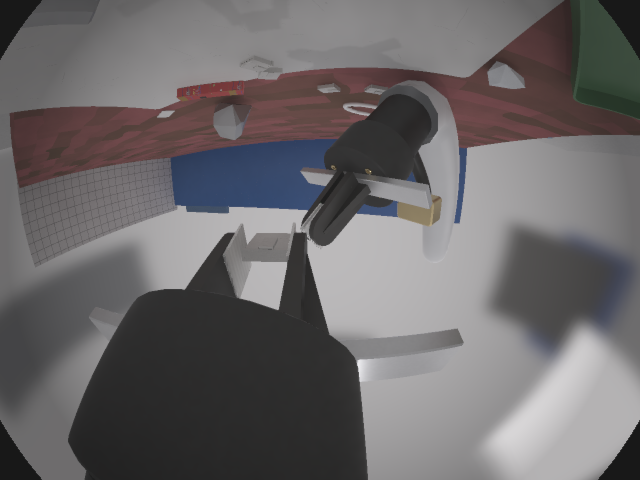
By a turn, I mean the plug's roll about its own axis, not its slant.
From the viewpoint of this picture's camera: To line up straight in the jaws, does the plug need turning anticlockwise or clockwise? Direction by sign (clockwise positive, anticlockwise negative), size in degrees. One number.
-0.4
